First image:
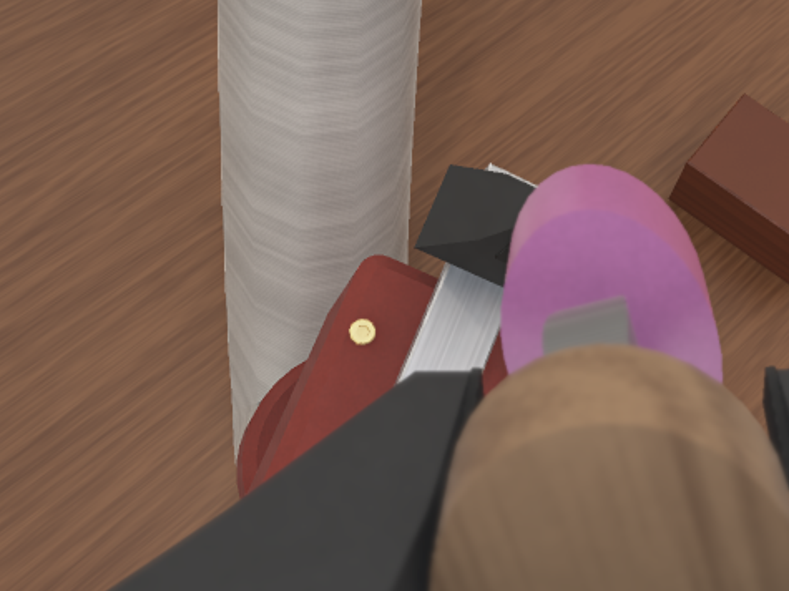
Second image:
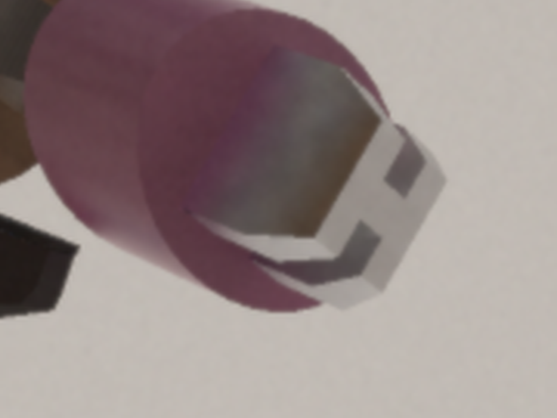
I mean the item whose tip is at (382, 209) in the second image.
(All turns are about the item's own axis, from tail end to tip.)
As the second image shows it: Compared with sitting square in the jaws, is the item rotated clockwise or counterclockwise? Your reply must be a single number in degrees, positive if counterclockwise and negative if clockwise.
-14
